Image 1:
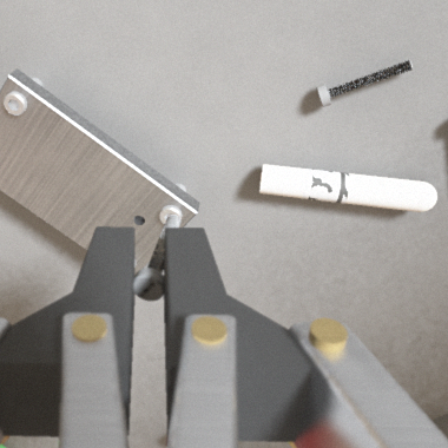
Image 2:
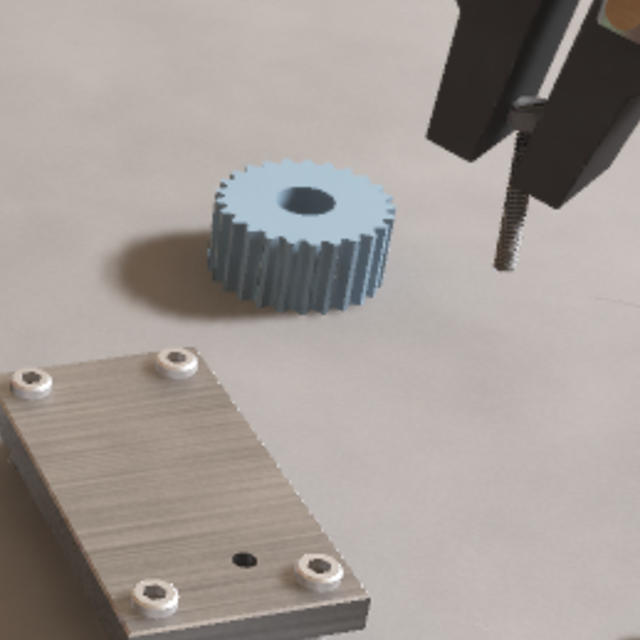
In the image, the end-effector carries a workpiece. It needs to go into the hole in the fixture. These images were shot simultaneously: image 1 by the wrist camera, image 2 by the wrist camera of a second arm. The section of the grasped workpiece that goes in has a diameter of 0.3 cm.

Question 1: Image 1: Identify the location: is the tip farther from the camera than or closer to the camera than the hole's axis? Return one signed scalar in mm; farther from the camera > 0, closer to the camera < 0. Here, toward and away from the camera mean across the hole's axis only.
-31.1

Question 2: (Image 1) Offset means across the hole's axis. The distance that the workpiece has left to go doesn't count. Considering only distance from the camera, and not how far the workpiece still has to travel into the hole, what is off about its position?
It is too close to the camera

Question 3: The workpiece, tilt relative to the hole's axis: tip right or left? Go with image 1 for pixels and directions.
right

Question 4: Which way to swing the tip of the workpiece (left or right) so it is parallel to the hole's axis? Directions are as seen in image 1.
left

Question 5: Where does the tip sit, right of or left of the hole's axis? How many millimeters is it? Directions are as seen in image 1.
7.9 mm right
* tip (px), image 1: (174, 220)
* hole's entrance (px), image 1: (139, 220)
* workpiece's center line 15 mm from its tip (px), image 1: (157, 263)
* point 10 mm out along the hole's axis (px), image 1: (132, 239)
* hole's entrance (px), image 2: (244, 560)
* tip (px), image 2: (504, 267)
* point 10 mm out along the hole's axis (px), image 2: (254, 502)
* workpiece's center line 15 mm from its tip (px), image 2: (523, 161)
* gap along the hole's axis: 40.2 mm
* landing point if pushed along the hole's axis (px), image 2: (446, 513)
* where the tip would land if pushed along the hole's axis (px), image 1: (197, 139)
